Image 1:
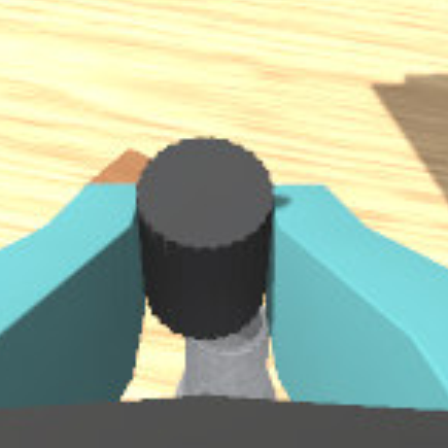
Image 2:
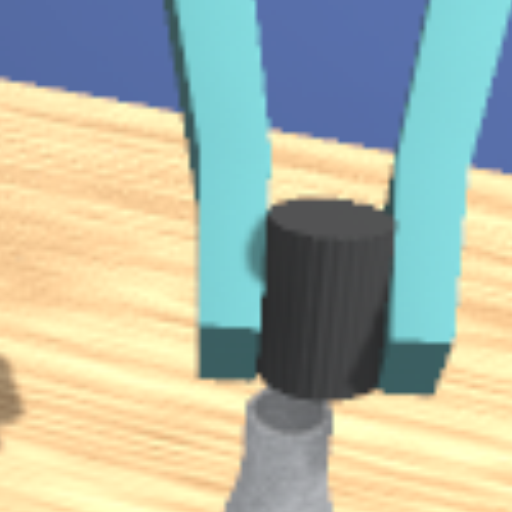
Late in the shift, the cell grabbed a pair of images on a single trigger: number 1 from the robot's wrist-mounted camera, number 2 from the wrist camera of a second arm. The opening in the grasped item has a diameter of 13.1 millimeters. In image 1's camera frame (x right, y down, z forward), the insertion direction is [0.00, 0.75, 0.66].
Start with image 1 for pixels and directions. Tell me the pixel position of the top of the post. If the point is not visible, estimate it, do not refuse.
(227, 320)

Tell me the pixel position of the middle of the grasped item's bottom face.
(205, 287)

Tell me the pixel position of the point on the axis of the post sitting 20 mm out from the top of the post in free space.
(229, 224)

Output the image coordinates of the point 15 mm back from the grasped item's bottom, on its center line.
(205, 228)

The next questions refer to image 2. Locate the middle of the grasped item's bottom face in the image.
(317, 374)

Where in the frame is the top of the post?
(289, 410)

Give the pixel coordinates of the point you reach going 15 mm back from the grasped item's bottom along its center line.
(326, 276)

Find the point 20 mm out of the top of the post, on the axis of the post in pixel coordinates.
(301, 294)

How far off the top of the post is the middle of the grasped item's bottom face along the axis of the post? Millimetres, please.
6.9 mm

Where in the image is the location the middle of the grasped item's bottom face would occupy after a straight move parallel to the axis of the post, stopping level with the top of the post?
(312, 413)

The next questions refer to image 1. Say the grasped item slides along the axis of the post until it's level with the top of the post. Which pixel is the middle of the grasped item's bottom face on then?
(205, 318)

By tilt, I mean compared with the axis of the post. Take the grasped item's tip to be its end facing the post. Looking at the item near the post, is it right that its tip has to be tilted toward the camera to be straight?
Yes

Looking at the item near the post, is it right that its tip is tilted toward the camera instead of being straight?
No
